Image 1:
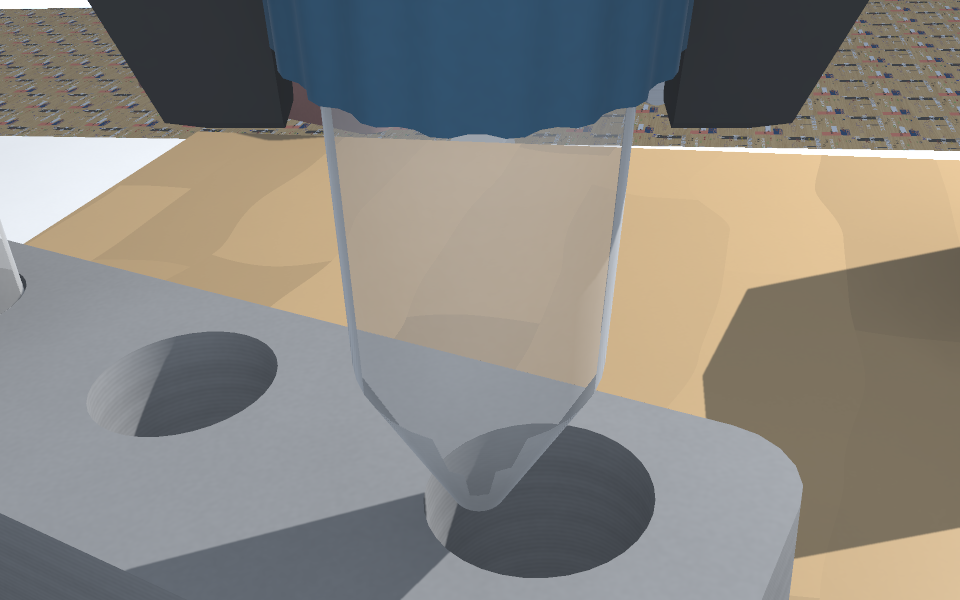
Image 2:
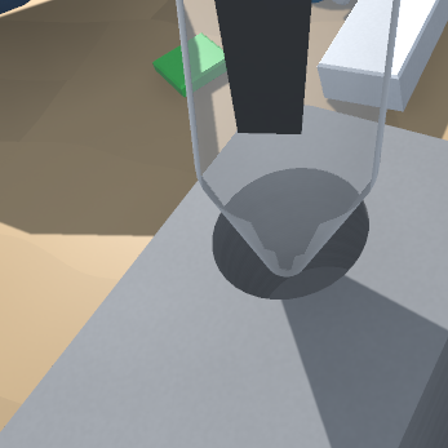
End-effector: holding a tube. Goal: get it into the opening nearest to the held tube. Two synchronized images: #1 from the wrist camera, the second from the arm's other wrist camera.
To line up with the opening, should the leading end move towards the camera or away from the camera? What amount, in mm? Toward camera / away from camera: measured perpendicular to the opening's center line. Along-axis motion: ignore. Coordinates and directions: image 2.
6 mm away
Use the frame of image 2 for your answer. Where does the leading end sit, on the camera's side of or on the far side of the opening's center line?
Camera's side
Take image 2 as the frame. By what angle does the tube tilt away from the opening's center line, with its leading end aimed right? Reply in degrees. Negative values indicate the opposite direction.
-13
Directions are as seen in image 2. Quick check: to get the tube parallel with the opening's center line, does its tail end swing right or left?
Left
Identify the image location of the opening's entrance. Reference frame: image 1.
(538, 492)
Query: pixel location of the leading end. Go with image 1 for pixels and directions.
(478, 488)
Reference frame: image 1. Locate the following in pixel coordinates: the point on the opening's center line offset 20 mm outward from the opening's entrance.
(529, 318)
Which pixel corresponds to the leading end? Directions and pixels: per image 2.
(286, 260)
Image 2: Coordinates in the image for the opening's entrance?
(289, 228)
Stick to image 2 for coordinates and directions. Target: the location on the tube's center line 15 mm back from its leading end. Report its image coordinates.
(286, 183)
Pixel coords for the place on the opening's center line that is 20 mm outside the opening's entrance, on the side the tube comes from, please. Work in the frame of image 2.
(255, 131)
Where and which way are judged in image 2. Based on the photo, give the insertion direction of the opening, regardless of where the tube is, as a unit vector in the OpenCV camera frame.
[0.21, 0.69, 0.69]
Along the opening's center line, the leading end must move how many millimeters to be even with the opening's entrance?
1 mm
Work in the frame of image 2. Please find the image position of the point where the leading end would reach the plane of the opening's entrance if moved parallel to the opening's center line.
(287, 263)
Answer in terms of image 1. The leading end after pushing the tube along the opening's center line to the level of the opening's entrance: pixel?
(479, 494)
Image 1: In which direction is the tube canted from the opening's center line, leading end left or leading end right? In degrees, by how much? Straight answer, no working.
4 degrees left
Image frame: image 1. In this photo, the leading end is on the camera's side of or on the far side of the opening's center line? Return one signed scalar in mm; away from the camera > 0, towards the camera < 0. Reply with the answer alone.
0
